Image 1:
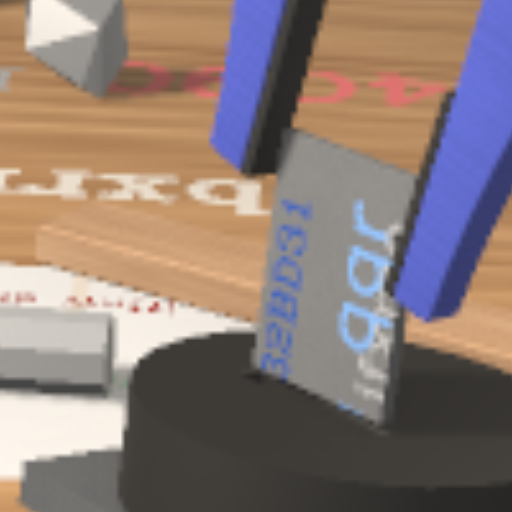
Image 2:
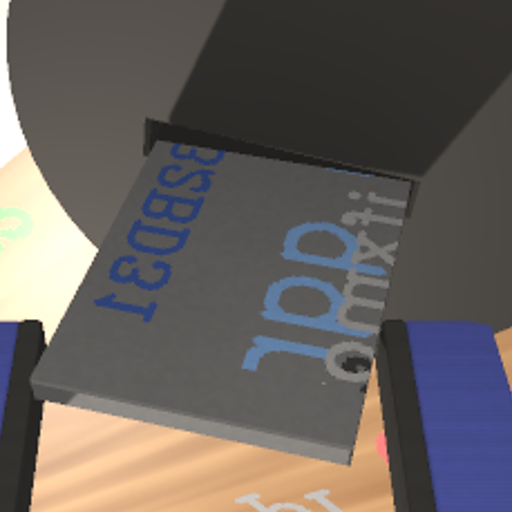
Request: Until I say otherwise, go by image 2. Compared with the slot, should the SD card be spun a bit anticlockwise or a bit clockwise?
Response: clockwise
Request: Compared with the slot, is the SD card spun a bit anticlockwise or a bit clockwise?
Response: anticlockwise
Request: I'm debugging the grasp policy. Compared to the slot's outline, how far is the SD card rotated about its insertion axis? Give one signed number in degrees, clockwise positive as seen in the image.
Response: -4.6°
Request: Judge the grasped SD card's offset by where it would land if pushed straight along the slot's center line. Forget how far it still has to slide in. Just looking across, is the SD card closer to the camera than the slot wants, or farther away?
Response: closer
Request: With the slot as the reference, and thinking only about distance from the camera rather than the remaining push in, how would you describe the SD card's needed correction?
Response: Further from the camera
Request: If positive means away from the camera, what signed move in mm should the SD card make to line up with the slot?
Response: +1 mm
